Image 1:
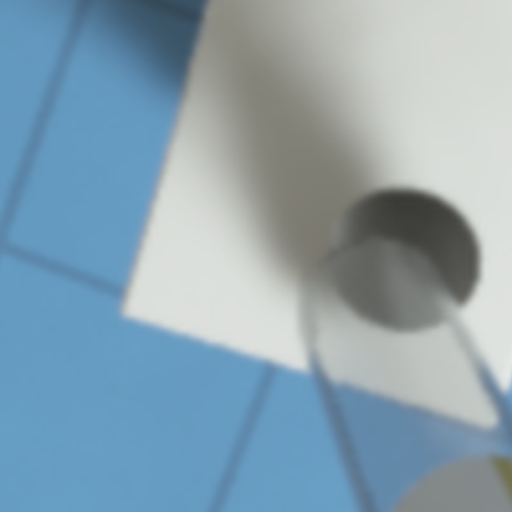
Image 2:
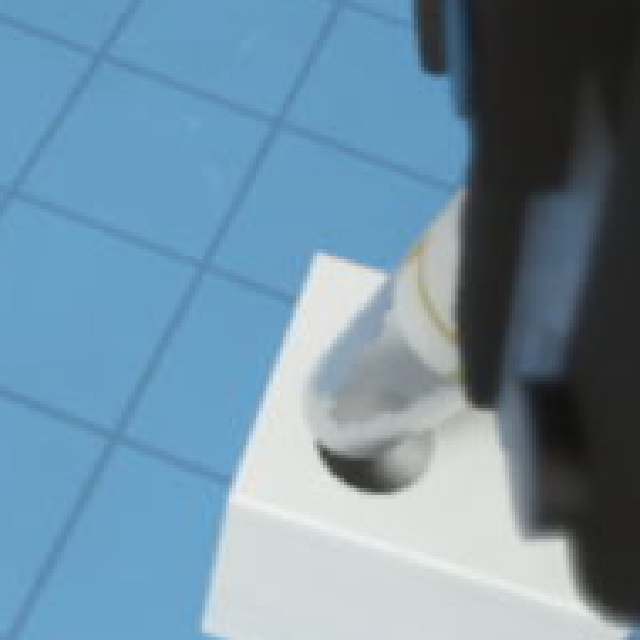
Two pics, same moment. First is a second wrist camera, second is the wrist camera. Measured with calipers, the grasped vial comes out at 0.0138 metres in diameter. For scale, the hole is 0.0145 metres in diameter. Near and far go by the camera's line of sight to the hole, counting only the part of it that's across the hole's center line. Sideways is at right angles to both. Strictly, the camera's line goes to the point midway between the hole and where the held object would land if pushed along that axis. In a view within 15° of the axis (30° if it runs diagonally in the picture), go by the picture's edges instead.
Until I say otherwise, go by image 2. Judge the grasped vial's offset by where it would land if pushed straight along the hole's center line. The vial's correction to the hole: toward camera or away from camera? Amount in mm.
Toward camera, 1.4 mm.
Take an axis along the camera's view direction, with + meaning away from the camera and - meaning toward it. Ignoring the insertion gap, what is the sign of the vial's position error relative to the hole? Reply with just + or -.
+
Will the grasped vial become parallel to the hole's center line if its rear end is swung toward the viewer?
no
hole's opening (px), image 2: [374, 439]
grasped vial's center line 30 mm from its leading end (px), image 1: [432, 447]
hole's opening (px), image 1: [405, 260]
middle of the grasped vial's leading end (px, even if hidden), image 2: [357, 400]
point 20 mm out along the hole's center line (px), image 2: [408, 353]
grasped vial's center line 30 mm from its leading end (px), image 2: [424, 344]
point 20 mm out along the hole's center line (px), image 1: [370, 353]
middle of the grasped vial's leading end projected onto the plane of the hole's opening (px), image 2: [351, 419]
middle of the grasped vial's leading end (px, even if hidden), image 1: [370, 307]
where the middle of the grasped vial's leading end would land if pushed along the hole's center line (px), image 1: [378, 286]
